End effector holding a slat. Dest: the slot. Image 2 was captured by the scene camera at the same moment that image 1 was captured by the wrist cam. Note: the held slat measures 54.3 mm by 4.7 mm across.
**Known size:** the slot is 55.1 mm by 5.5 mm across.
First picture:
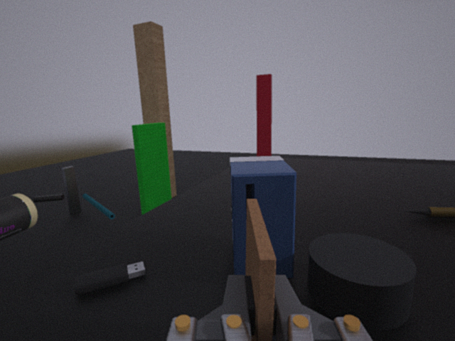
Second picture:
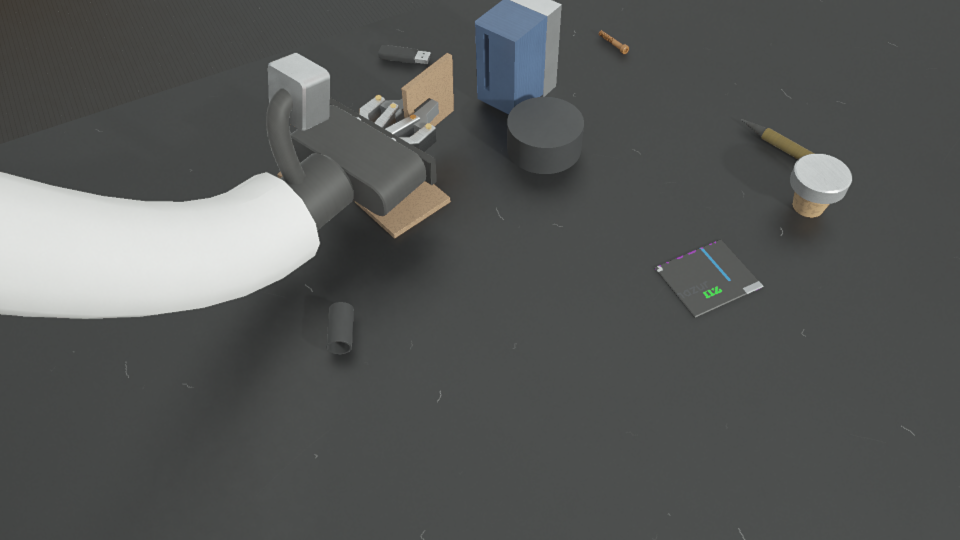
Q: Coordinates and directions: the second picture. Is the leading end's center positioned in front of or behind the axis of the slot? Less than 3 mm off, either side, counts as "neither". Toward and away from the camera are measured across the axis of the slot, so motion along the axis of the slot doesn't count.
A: neither
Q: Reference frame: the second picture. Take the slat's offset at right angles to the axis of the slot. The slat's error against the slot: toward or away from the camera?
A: Toward
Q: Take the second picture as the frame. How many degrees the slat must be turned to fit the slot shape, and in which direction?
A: 2° counterclockwise
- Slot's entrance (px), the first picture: (250, 223)
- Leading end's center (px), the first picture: (250, 249)
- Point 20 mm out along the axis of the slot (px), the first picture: (253, 238)
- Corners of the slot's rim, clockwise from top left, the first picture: (245, 183), (254, 183), (255, 261), (247, 261)
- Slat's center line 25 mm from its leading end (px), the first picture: (255, 281)
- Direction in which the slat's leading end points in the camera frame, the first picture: [0.00, -0.23, 0.97]
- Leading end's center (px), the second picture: (450, 82)
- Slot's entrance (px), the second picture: (486, 63)
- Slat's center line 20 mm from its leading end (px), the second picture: (434, 95)
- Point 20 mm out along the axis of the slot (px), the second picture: (470, 75)
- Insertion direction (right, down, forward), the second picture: [0.62, -0.62, 0.47]
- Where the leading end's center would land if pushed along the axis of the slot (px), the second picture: (482, 56)
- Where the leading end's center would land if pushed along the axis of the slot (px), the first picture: (245, 217)
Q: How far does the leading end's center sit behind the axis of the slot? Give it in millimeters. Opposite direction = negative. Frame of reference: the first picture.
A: -5.3
